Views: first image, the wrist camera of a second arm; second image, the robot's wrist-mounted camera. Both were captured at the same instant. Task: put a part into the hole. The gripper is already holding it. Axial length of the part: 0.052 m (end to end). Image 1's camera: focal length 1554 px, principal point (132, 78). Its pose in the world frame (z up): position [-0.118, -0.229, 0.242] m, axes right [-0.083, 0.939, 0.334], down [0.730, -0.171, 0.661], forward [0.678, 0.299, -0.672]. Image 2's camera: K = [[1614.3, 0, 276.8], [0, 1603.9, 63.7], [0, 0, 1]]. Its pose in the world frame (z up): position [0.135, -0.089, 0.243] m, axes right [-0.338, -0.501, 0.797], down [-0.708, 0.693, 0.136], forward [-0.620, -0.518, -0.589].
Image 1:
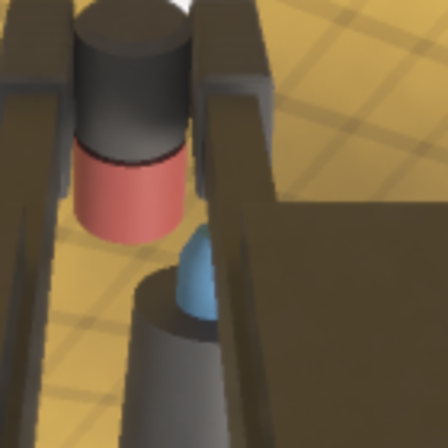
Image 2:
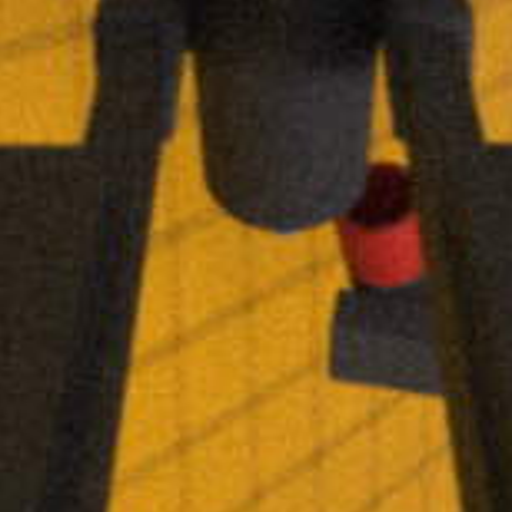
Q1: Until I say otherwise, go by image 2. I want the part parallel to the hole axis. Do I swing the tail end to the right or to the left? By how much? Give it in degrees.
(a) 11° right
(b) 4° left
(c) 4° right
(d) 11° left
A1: d

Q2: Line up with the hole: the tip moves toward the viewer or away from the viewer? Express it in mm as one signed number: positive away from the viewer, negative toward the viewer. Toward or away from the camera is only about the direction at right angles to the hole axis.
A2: +6.6
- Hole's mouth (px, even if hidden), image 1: (128, 211)
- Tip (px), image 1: (217, 231)
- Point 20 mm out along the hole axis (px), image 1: (124, 352)
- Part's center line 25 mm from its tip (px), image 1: (199, 418)
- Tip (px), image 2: (284, 219)
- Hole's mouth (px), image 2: (376, 196)
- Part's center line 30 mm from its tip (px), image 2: (284, 30)
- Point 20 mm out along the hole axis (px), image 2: (349, 84)
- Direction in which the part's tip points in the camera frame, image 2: [0.00, 0.69, 0.72]
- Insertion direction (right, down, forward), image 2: [0.19, 0.67, 0.71]
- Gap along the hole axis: 8.5 mm
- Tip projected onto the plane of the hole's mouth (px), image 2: (298, 263)
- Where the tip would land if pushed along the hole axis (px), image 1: (221, 170)

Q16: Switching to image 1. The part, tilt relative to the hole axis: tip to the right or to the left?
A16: Right
